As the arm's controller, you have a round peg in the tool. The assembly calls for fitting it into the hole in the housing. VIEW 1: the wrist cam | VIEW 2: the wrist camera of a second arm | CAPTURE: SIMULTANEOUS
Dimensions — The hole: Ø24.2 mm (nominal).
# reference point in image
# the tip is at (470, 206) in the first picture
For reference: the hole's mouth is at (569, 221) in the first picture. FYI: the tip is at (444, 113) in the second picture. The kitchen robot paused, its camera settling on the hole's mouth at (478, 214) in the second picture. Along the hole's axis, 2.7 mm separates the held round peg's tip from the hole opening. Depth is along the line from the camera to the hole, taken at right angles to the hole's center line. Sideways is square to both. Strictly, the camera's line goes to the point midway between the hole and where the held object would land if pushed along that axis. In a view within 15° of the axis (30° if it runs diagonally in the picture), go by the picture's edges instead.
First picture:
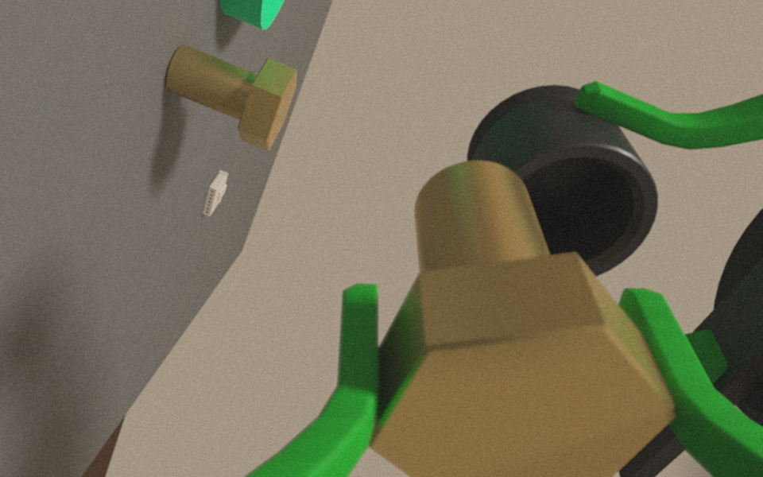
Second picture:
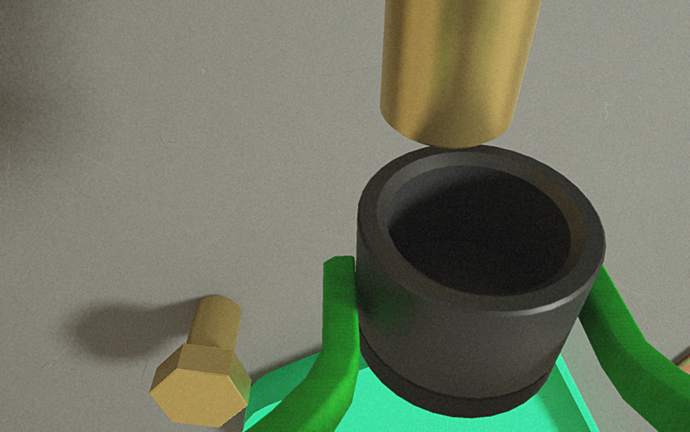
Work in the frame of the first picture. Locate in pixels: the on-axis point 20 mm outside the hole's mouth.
(600, 294)
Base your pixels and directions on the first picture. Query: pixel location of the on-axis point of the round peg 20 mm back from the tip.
(487, 281)
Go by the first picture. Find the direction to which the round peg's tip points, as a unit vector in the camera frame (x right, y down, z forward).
[-0.01, -0.60, 0.80]
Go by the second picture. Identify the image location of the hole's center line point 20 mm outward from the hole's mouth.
(509, 80)
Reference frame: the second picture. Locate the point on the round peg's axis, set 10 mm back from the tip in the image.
(453, 53)
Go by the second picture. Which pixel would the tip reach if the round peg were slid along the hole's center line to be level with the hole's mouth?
(442, 128)
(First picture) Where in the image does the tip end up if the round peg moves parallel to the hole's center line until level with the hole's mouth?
(468, 198)
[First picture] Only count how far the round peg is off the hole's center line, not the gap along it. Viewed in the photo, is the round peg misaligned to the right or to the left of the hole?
Left
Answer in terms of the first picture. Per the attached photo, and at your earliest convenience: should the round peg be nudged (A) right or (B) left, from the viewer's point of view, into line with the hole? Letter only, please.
A
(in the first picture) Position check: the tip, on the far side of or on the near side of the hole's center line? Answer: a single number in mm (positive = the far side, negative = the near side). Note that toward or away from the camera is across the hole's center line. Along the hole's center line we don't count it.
-12
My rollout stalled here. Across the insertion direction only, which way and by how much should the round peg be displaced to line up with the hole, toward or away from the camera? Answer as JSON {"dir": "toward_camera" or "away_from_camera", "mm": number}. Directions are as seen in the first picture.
{"dir": "away_from_camera", "mm": 12}
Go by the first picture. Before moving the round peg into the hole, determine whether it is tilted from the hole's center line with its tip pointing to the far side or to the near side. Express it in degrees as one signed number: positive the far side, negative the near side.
0
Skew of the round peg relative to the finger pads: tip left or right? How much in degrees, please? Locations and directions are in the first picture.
0 degrees
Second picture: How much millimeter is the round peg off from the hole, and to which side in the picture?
7 mm to the left
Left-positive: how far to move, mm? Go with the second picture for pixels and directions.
-7 mm
